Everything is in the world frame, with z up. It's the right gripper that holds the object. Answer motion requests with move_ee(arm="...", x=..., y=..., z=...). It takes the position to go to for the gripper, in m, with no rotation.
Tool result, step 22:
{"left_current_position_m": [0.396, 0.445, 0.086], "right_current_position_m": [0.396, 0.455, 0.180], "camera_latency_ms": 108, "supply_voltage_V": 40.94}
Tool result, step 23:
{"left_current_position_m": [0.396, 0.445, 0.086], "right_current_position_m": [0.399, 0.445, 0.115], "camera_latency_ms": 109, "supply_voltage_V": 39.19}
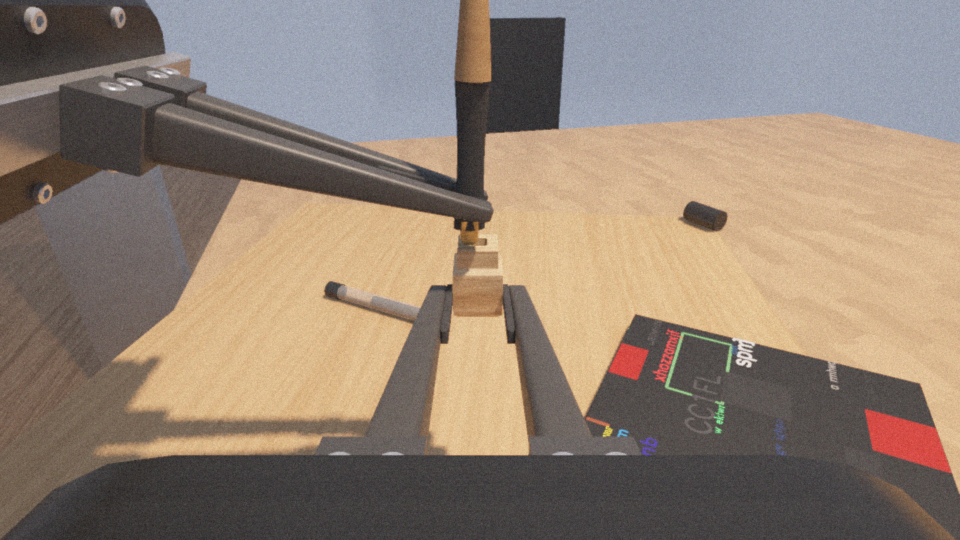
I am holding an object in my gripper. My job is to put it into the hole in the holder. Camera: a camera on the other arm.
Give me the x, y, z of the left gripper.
[0.396, 0.445, 0.086]
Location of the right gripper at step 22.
[0.396, 0.455, 0.180]
